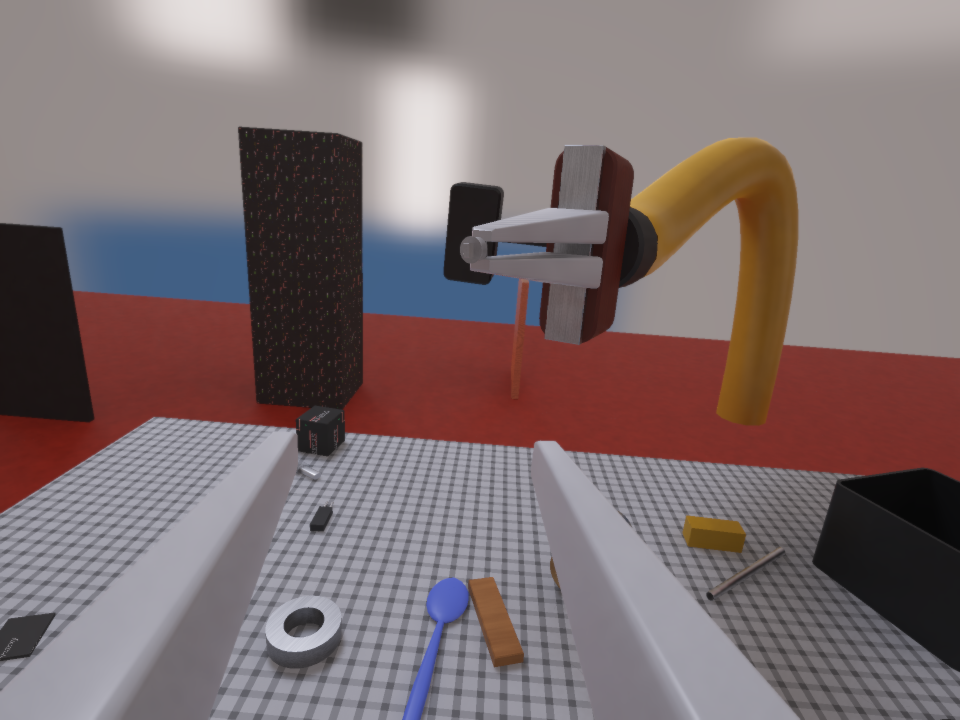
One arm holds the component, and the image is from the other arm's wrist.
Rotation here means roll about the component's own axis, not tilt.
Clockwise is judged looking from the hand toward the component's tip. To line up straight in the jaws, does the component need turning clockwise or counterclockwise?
Counterclockwise
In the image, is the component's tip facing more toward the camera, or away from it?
Toward
